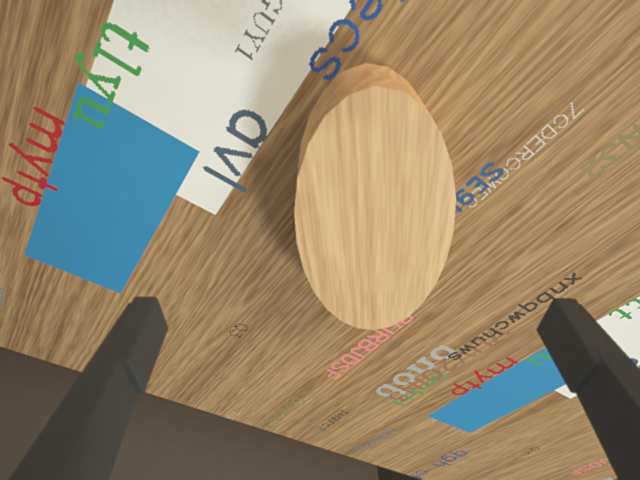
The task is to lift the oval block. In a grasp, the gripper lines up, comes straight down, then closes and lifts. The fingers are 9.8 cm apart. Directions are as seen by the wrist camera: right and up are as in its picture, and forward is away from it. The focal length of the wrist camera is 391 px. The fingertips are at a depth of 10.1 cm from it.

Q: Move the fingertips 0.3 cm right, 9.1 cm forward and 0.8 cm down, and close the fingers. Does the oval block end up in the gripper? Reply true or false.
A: false
